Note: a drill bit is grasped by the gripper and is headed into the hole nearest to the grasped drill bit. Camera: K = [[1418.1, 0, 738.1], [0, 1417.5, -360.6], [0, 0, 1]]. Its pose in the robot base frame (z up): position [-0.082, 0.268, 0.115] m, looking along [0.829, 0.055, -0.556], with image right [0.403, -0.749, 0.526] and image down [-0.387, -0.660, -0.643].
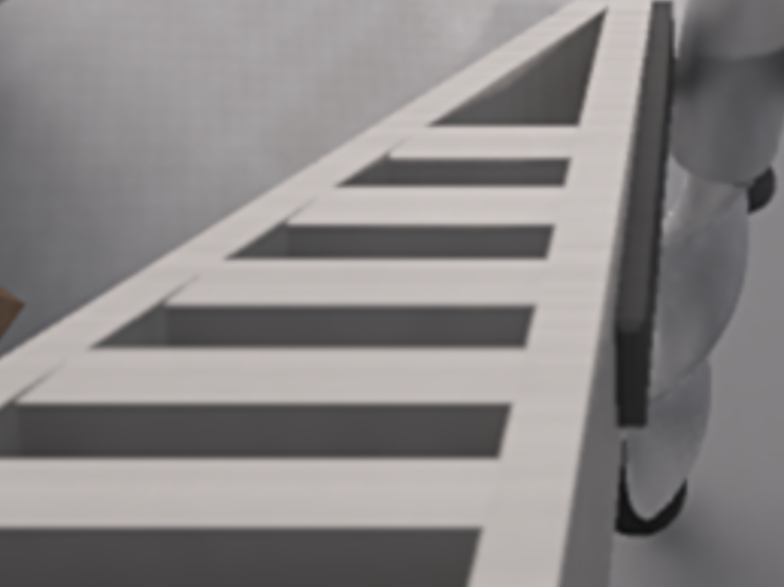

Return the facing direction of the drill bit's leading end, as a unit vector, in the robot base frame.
[0.06, -0.41, -0.91]
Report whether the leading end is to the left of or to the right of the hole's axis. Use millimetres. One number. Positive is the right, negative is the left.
0.6
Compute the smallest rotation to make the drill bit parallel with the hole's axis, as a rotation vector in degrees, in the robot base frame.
[-6, -2, 0]
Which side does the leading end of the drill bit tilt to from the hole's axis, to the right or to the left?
left
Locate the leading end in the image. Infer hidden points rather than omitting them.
(647, 469)
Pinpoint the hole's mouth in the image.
(638, 485)
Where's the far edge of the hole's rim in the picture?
(640, 436)
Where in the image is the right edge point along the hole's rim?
(687, 485)
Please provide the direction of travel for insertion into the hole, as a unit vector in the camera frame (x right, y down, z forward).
[-0.05, 0.85, 0.53]
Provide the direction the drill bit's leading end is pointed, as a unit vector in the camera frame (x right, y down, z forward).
[-0.15, 0.83, 0.53]
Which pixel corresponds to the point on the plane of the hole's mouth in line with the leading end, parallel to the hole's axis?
(647, 487)
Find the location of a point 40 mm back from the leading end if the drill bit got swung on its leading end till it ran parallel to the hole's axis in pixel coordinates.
(658, 39)
